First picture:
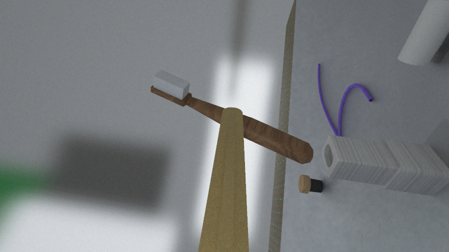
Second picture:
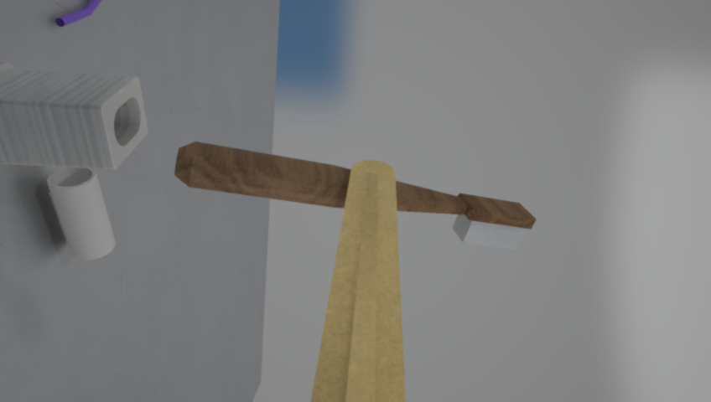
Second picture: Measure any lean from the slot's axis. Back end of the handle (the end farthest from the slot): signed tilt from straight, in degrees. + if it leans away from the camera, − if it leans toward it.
15°
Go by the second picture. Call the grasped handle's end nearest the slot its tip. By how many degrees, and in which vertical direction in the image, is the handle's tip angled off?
7° up
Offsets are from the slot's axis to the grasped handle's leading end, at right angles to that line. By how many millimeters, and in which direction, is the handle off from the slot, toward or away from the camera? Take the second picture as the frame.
6.0 mm toward the camera
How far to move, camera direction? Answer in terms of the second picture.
6.0 mm away from the camera.
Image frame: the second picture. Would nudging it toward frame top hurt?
No
